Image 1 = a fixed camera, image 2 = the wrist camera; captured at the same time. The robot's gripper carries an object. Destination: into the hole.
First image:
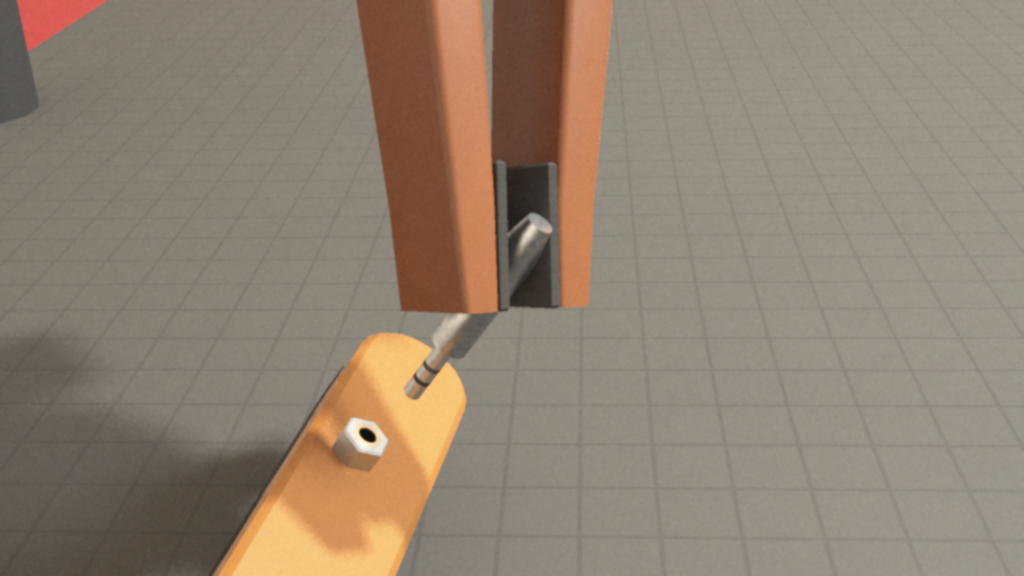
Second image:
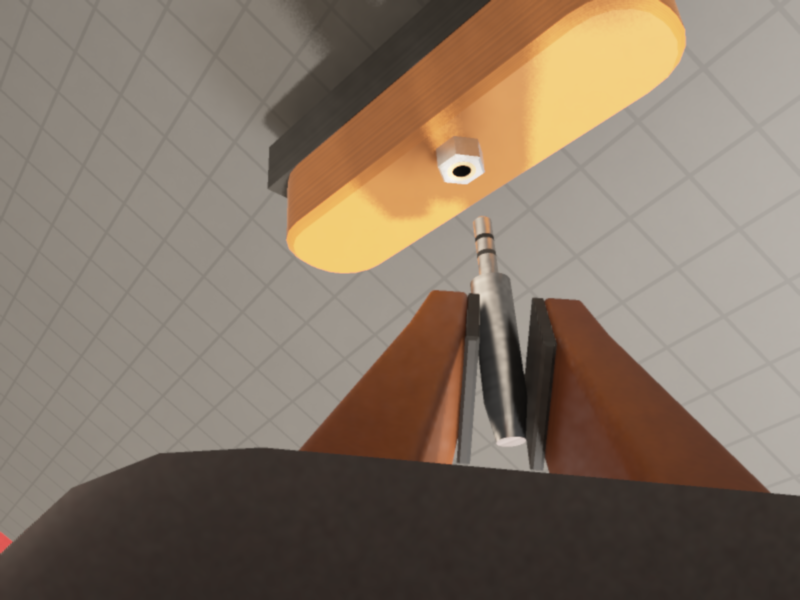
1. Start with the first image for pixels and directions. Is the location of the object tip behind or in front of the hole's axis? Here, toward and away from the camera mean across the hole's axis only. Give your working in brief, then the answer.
The first image: tip at x=410, y=394, hole at x=367, y=435
The second image: tip at x=481, y=219, hole at x=461, y=171
Let g be the gap along the axis, d the offset away from the first image's camera, and s the offset to the right in the first image
s ≈ 1.8 mm
In the first image it looks 10.6 mm out along the axis: 0.78 g + 0.62 d = 10.6
In the second image it looks 9.6 mm out along the axis: 0.78 g - 0.34 d + 0.52 s = 9.6
Solving: g = 12.0 mm, d = 2.0 mm
Answer: behind

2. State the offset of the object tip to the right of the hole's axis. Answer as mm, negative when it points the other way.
1.8
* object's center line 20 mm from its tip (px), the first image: x=466, y=320
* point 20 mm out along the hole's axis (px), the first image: x=420, y=364
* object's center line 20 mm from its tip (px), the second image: x=494, y=312
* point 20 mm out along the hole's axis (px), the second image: x=471, y=256
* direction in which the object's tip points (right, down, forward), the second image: [-0.05, -0.87, 0.49]
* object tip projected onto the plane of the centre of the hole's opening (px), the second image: x=475, y=170
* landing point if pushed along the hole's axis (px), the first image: x=379, y=435
